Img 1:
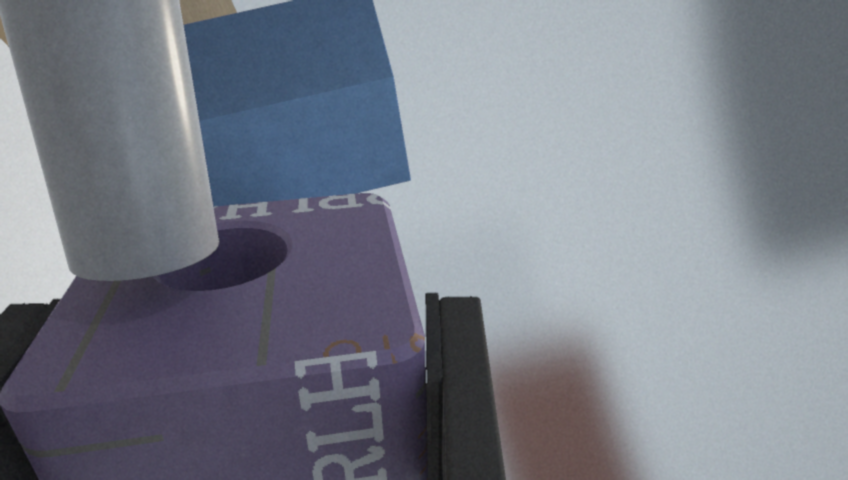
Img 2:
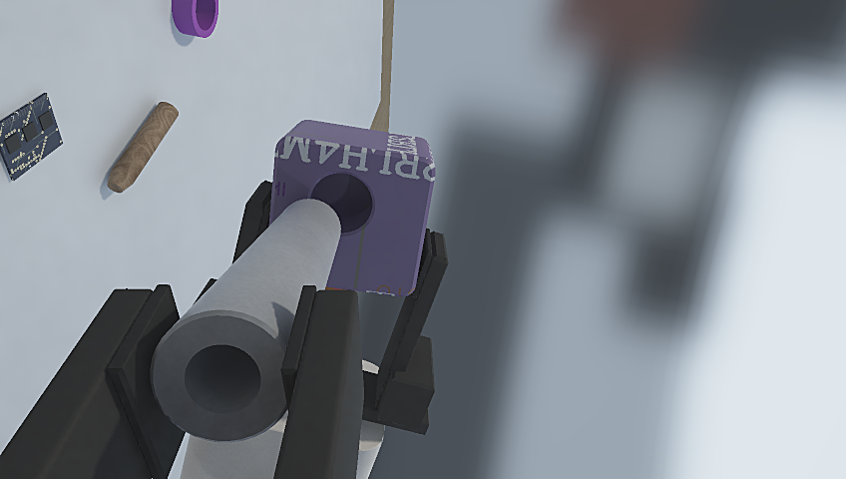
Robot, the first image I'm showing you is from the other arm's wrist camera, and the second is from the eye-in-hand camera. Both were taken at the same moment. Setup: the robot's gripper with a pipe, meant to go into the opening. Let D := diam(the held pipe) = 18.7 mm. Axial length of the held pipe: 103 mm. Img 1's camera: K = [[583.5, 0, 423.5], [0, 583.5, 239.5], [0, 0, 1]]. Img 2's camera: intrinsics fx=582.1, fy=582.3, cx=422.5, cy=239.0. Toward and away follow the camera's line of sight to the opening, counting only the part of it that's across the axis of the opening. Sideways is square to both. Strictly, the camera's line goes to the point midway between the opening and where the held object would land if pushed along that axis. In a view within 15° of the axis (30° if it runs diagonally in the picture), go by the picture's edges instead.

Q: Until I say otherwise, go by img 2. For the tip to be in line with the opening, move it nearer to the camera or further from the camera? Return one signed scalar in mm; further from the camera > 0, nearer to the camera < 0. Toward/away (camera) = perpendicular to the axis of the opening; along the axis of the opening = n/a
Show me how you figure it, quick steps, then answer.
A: Img 2: tip at (309, 229), opening at (341, 204)
Img 1: tip at (146, 251), opening at (223, 252)
Let g be the gap along the axis, d the offset away from img 2's camera, and s the offset to the right in img 2
s ≈ -5.9 mm
In img 2 it looks 10.3 mm out along the axis: 0.3 g + 0.95 d + 0.05 s = 10.3
In img 1 it looks 2.2 mm out along the axis: 0.88 g - 0.42 d - 0.22 s = 2.2
Solving: g = 5.5 mm, d = 9.4 mm
So: -9.4
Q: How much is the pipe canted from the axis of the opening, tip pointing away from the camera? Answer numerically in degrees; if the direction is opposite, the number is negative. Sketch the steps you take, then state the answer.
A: Tip at (309, 229)
50 mm back along its center line: (284, 272)
If it were straight, that would be at (276, 301)
The difference has a component of 29.0 px nearer to the camera
At about 4.1 px/mm, that's 29.0 / 4.1 = 7.1 mm
Its tail end leans asin(7.1 / 50) = 8° that way, so its tip points further from the camera
So: 8
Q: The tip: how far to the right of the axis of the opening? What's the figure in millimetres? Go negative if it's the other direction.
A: -5.9
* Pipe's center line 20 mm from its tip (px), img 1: (114, 101)
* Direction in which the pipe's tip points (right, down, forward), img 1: [0.03, 0.93, 0.36]
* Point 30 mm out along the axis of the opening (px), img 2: (330, 236)
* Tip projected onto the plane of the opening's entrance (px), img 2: (312, 223)
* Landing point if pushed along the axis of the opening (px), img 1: (156, 285)
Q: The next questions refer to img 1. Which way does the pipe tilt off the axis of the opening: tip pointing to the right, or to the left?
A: Left
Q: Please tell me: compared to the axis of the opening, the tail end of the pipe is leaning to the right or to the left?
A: Right
